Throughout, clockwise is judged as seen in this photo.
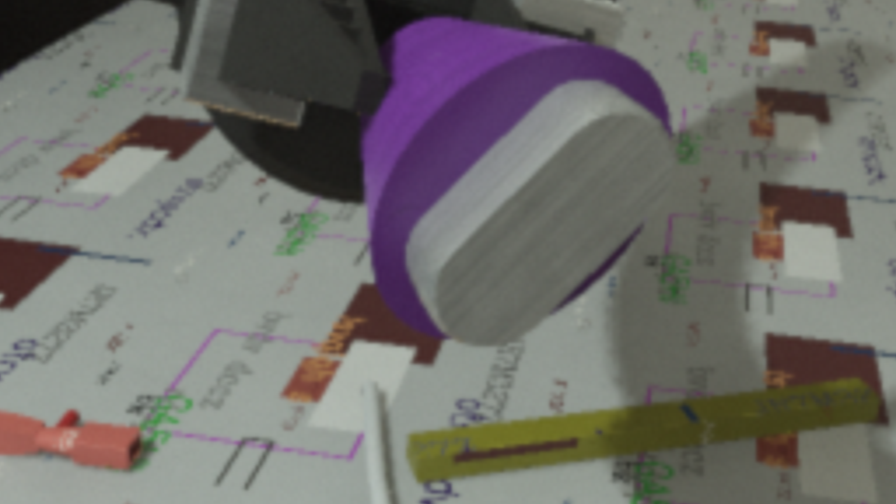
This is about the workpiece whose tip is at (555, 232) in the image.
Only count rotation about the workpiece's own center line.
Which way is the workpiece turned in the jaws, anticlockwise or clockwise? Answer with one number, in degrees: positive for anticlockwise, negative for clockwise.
-30
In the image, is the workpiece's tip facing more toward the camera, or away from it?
toward
